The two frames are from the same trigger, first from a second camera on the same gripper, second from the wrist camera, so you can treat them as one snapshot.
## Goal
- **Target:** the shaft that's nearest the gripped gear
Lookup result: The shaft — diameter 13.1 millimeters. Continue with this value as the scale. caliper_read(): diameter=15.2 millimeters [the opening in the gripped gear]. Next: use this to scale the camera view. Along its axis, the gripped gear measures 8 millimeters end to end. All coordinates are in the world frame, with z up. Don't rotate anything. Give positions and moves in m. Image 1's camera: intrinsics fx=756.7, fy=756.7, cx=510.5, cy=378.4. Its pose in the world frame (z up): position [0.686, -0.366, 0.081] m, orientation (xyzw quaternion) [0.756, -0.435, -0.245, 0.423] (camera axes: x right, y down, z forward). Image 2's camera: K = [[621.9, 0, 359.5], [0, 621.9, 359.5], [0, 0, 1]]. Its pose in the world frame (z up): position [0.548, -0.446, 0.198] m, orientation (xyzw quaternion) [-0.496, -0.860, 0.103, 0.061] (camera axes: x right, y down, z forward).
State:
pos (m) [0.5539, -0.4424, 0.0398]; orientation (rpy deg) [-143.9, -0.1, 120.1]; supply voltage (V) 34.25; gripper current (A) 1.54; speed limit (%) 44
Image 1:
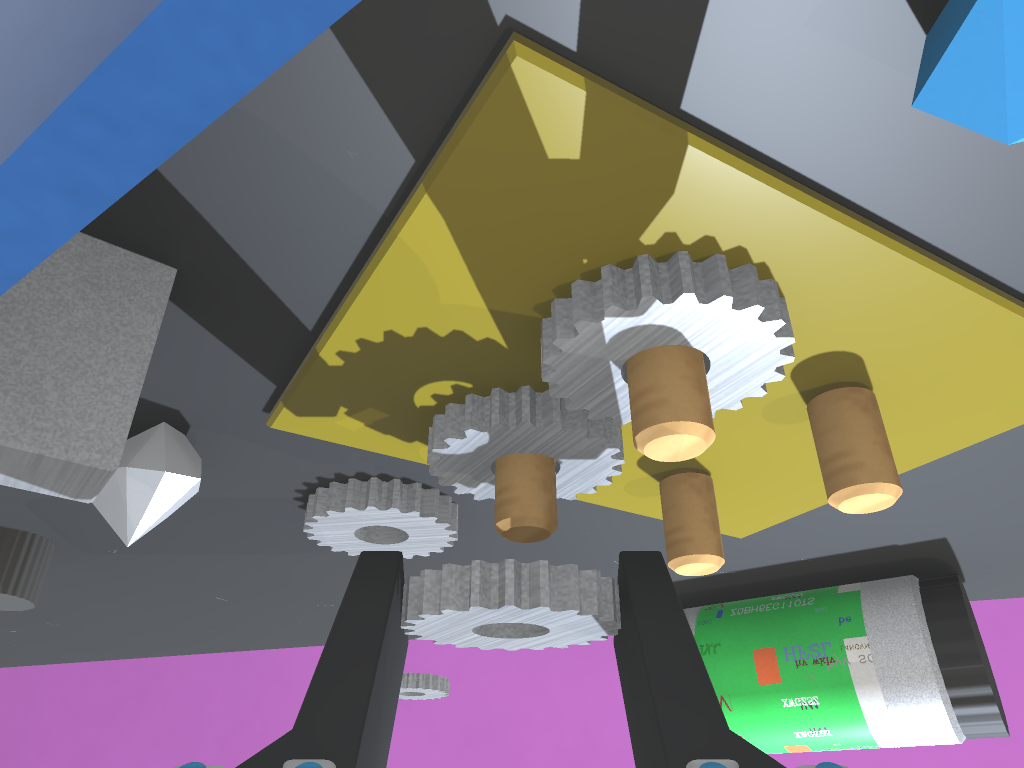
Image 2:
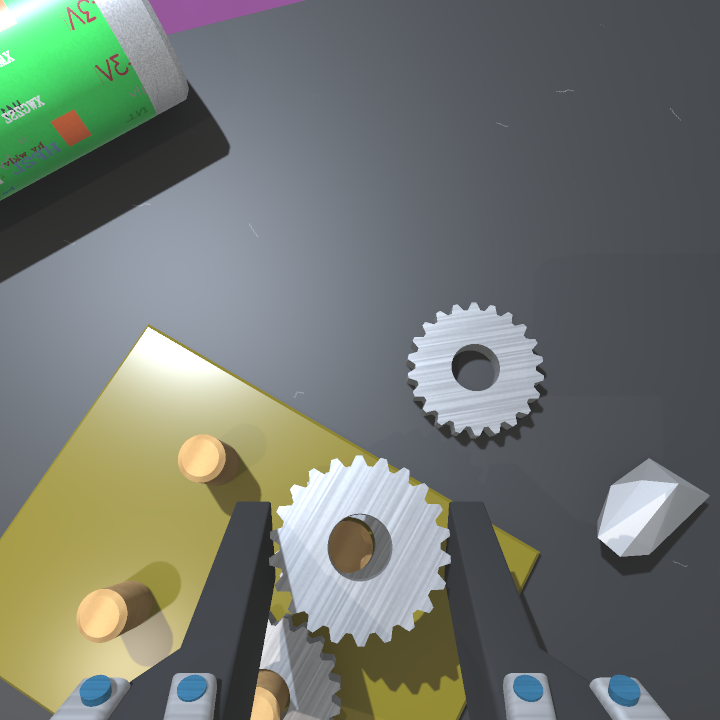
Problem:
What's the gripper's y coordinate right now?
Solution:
-0.4424
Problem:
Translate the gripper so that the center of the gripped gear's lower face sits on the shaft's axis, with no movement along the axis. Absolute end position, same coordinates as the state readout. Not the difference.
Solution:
[0.5561, -0.4446, 0.0398]
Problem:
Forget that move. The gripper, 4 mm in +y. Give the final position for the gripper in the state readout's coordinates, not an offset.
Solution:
[0.5539, -0.4384, 0.0398]
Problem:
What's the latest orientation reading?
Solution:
[-143.9, -0.1, 120.1]
